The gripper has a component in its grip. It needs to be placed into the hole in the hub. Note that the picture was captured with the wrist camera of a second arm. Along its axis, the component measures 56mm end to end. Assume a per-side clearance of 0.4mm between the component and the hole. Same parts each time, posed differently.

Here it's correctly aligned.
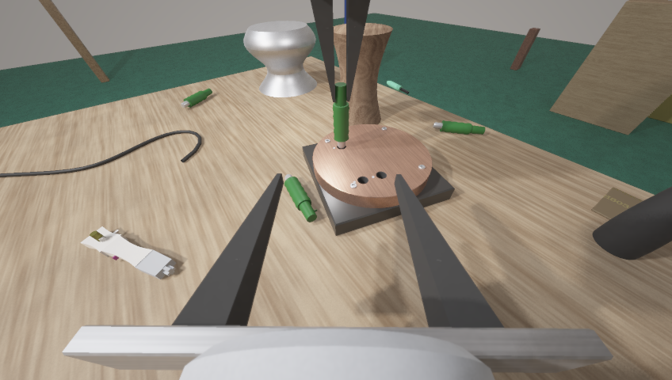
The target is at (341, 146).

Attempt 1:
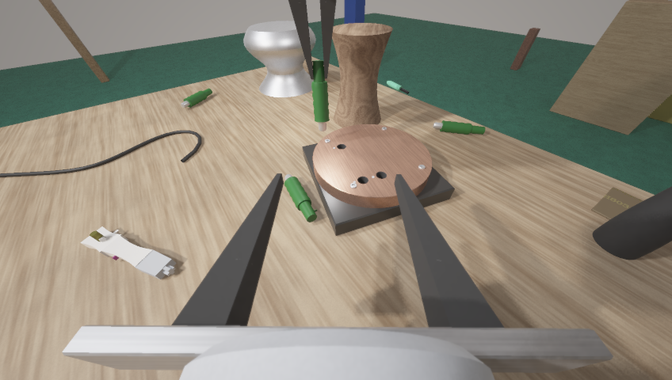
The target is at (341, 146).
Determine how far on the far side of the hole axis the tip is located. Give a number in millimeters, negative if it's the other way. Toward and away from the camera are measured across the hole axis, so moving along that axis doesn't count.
9.8
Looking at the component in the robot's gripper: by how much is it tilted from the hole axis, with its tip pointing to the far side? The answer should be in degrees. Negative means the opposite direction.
-13
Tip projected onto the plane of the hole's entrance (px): (323, 141)
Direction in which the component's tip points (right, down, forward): [0.03, 0.84, 0.54]
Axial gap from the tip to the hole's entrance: 12.1 mm

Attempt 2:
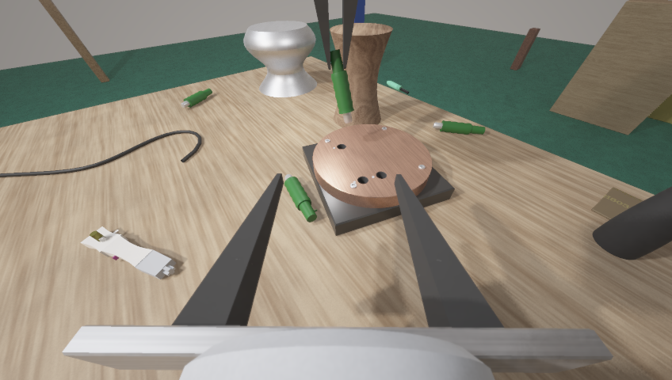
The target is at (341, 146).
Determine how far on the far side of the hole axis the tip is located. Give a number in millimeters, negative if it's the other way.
8.2
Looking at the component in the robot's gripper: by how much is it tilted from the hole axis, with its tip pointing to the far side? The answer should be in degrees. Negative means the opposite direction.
-18
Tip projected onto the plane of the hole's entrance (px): (348, 141)
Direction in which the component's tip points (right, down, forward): [0.22, 0.87, 0.44]
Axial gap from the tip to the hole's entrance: 20.1 mm

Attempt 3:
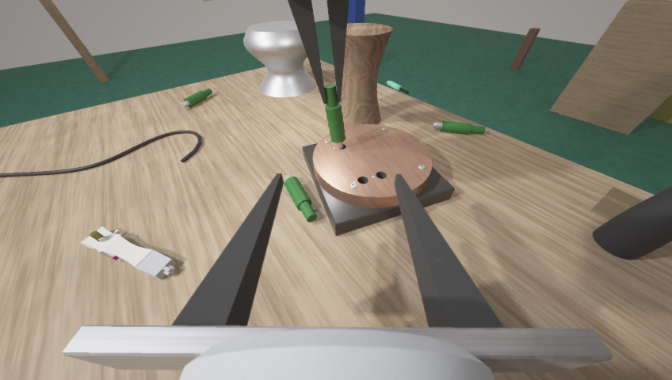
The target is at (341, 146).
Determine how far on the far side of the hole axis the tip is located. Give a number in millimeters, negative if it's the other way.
-1.7
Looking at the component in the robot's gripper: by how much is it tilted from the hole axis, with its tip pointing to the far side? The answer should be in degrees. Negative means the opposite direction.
1
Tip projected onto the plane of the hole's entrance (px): (339, 147)
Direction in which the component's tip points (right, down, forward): [0.13, 0.69, 0.71]
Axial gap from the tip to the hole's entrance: 0.8 mm

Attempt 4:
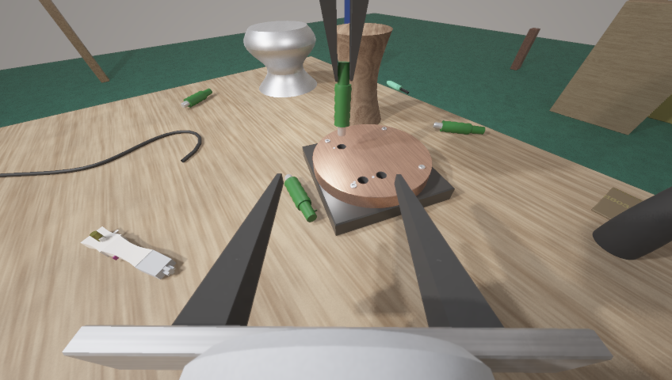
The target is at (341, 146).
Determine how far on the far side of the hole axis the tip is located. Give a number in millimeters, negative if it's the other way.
-3.2
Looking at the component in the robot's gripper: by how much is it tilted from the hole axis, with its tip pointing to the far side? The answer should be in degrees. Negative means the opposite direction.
-11
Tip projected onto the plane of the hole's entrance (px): (341, 148)
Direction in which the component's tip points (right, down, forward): [-0.02, 0.83, 0.56]
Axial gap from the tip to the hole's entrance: 14.2 mm

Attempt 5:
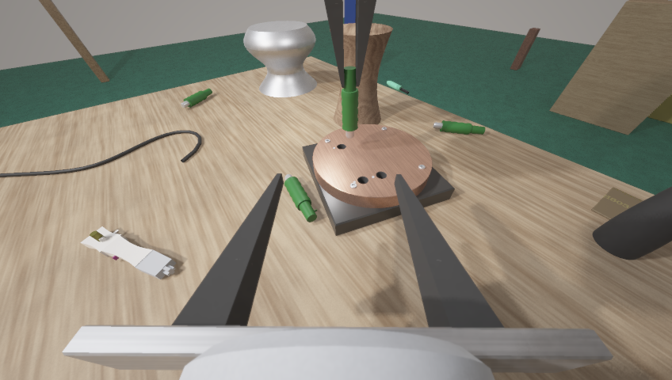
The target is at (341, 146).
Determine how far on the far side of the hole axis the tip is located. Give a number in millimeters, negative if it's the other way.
-1.4
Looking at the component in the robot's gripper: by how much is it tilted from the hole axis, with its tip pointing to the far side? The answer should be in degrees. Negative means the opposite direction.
-2
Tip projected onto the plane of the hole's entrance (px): (349, 147)
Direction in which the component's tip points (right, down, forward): [0.04, 0.72, 0.69]
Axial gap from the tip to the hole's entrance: 11.3 mm

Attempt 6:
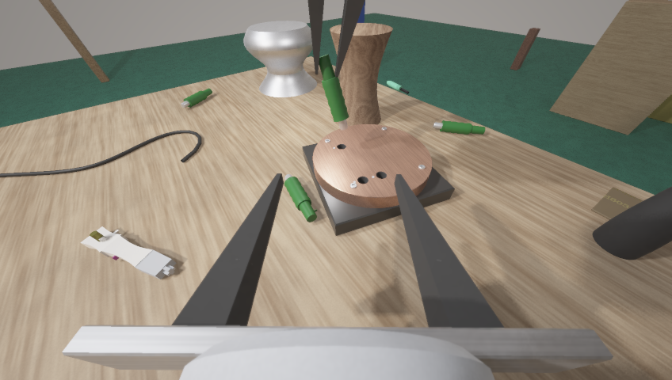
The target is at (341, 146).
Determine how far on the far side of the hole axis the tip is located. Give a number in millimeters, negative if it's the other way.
-3.0
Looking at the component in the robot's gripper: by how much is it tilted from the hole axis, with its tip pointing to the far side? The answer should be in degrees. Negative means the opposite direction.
-11
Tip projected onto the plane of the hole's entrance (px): (344, 148)
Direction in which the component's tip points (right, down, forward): [0.29, 0.79, 0.54]
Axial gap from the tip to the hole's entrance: 20.3 mm
